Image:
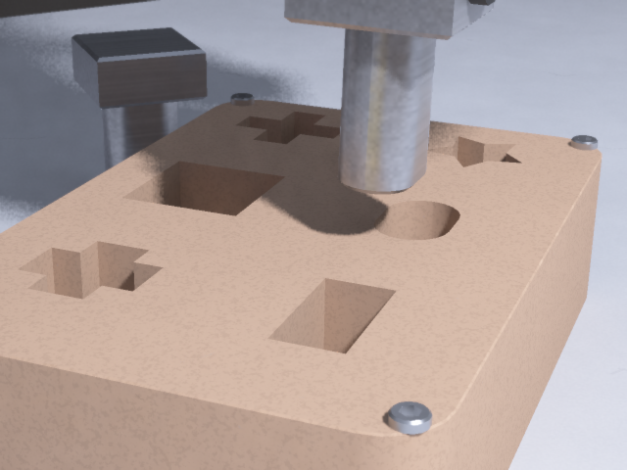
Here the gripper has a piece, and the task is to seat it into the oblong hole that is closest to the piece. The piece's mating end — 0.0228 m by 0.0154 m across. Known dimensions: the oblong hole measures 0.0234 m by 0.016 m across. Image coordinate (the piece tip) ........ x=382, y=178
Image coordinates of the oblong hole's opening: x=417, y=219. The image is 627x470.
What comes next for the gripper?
Shift the piece 0.0076 m to the right and 0.0086 m further from the camera. Then guide it straight in.
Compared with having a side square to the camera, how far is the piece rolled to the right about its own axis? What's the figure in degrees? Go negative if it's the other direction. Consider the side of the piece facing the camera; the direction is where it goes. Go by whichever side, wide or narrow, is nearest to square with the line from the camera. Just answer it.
-17
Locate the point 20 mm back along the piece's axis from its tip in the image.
x=388, y=81
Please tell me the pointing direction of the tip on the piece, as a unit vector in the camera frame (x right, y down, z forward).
[-0.04, 0.94, 0.35]
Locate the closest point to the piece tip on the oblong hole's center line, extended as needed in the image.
x=420, y=166
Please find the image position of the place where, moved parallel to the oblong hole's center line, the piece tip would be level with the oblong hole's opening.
x=380, y=233
